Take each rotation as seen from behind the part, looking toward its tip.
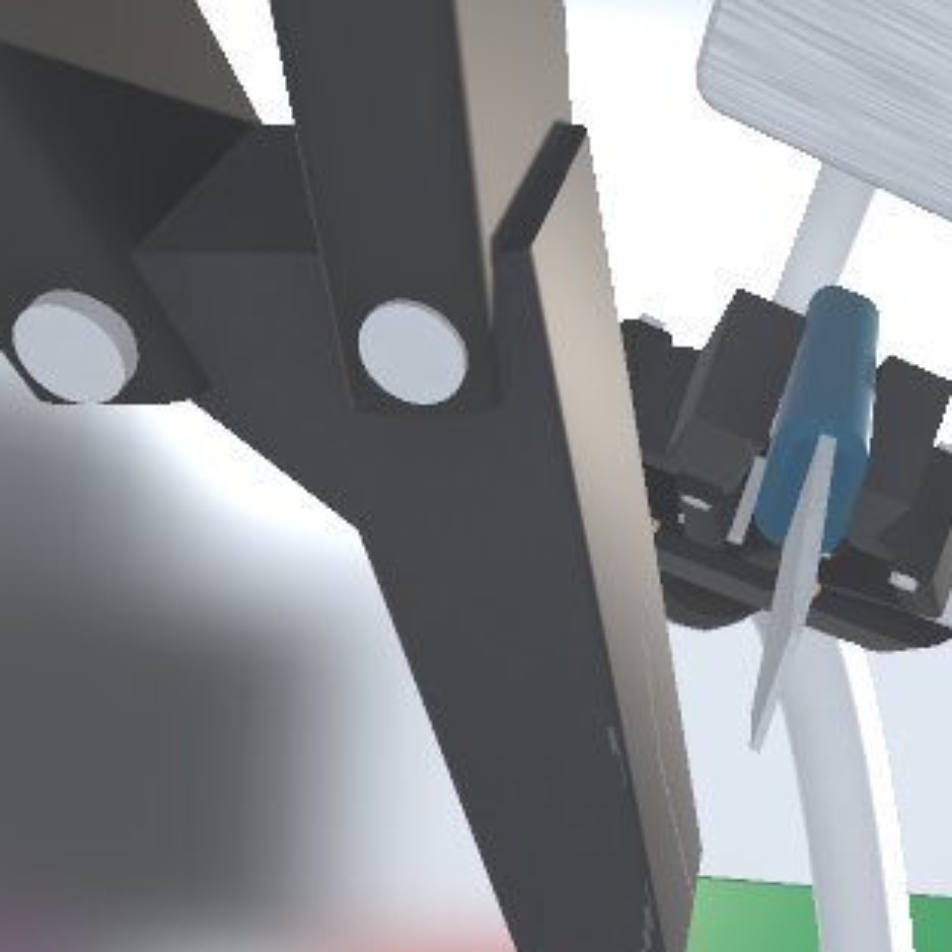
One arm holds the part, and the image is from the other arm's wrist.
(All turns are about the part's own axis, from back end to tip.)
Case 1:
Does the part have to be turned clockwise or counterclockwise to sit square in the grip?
Counterclockwise
